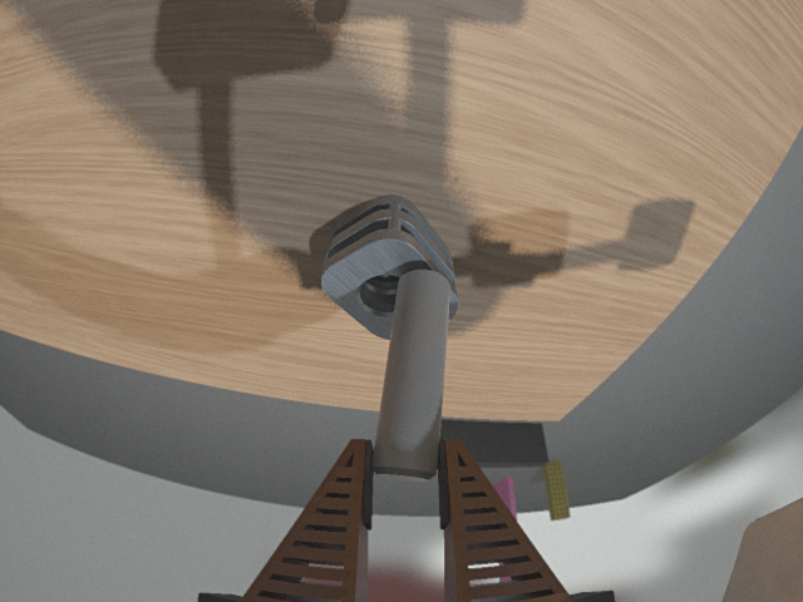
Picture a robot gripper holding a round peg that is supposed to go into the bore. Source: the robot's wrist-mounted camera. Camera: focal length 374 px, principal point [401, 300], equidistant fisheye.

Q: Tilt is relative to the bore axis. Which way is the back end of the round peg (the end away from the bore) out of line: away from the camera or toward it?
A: Away from the camera
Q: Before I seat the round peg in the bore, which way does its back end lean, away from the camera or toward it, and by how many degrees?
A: Away from the camera, by 10 degrees.
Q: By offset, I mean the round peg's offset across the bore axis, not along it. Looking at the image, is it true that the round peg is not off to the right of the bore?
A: No
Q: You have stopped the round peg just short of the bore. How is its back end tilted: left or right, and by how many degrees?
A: Left, 7°
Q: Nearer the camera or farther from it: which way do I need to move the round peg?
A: Farther from it.
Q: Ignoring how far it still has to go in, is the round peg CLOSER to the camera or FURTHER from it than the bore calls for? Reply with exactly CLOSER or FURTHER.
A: CLOSER
